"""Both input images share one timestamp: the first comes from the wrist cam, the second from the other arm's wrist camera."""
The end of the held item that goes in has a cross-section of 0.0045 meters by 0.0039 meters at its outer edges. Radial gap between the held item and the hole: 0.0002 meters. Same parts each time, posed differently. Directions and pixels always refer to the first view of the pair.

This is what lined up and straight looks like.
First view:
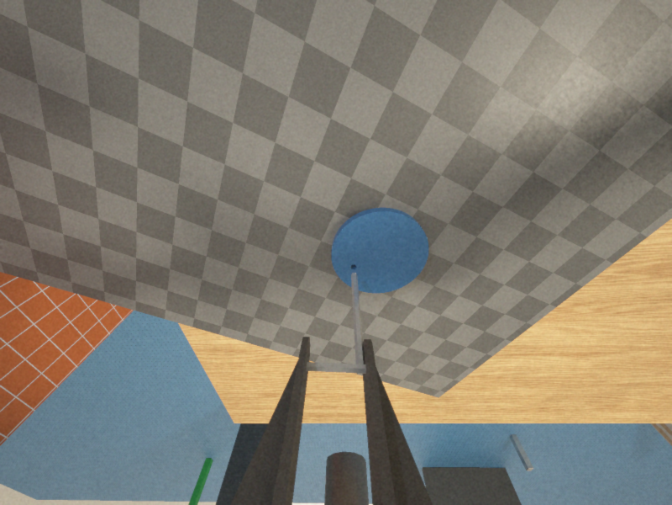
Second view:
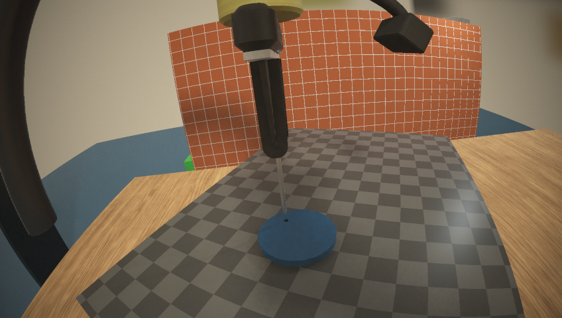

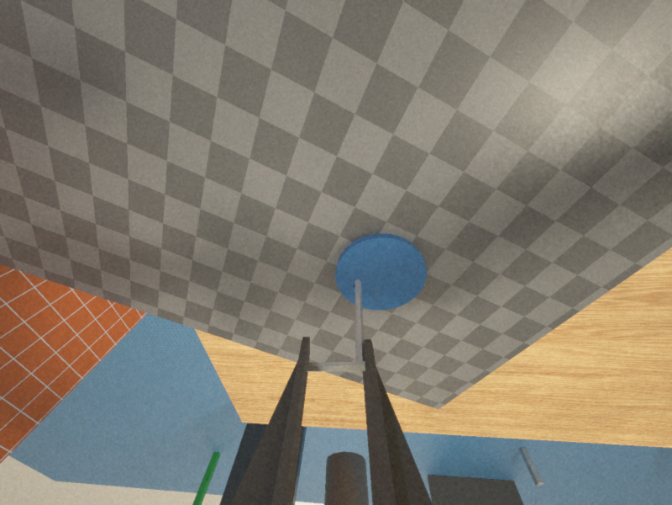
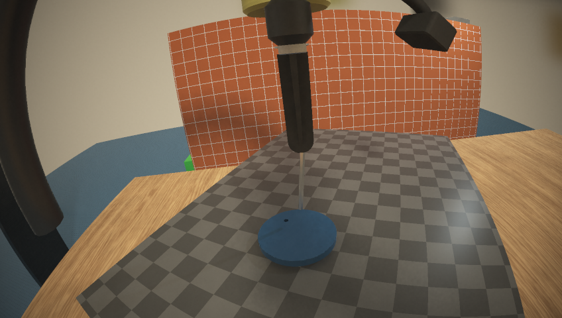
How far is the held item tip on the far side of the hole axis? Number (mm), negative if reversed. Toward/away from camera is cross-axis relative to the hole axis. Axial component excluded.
-15
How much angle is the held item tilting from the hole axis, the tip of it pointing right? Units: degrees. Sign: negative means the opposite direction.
-0.5
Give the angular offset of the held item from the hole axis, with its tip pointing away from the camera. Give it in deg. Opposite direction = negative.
+5.9
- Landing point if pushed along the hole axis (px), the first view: (357, 271)
